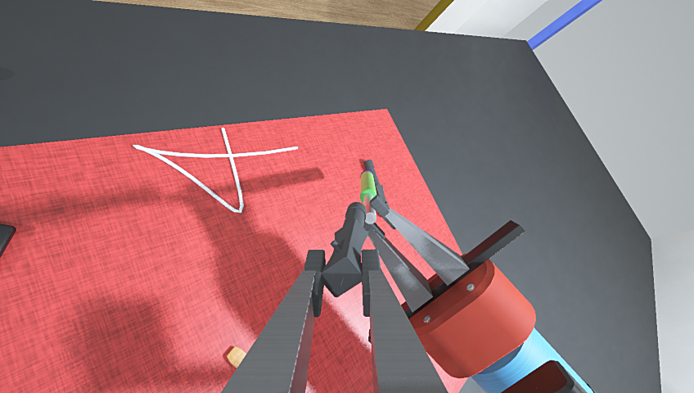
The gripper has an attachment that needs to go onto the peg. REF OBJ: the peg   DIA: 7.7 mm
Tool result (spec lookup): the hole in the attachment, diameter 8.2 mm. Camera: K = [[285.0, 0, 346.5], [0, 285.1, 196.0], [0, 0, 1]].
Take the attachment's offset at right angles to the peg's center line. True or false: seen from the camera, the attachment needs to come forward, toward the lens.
False
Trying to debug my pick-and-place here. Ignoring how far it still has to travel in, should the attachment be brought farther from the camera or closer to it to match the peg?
Farther
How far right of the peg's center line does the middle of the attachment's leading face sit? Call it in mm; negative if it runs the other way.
-8.4
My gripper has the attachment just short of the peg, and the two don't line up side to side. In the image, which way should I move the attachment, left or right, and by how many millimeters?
Right, 8.4 mm
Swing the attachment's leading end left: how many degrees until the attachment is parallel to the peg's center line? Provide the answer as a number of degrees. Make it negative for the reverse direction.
3
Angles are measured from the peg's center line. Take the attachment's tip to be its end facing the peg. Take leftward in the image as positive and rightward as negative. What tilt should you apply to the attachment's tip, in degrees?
3°
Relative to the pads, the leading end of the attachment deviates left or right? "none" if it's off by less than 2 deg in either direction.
Right
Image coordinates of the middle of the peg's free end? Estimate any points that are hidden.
(370,218)
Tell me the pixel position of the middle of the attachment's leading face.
(356,211)
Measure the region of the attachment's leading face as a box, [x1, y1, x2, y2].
[347, 201, 366, 220]
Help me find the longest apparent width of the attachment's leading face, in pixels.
20
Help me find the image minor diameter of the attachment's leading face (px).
19
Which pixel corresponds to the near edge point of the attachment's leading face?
(356,201)
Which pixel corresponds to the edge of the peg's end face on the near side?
(370,212)
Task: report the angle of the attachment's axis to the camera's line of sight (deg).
18
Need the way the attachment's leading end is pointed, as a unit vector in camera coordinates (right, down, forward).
[0.11, -0.26, 0.96]
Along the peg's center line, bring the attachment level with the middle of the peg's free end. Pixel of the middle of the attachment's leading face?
(356,210)
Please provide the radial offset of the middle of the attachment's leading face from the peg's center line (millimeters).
9.8
